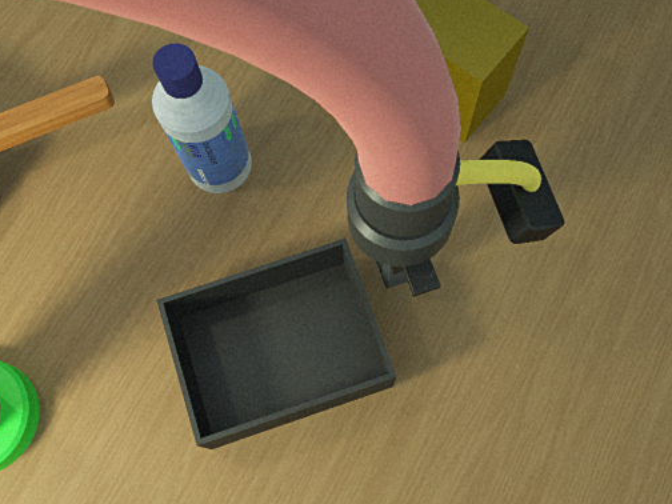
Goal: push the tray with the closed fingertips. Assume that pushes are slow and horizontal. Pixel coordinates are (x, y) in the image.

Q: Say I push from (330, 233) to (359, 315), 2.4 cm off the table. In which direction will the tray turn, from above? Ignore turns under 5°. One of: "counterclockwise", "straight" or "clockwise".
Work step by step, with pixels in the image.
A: In the image, it goes mostly down.
The center of mass is at (279, 346).
The push's line passes right of the center of mass.
Pushing down, right of the center of mass, turns it clockwise.
Answer: clockwise
